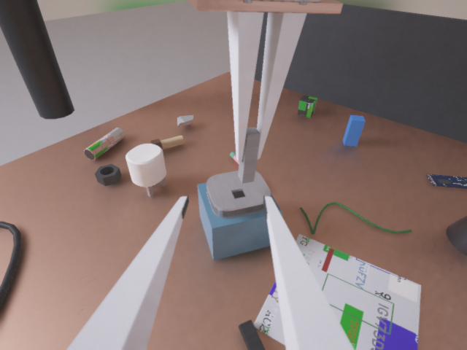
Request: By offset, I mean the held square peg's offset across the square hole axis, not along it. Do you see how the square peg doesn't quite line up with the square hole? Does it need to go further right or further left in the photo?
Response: It needs to go further left.

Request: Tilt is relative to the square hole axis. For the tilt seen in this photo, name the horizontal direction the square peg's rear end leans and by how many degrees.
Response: Right, 3°

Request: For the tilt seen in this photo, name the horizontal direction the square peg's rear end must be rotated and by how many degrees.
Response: Left, 3°
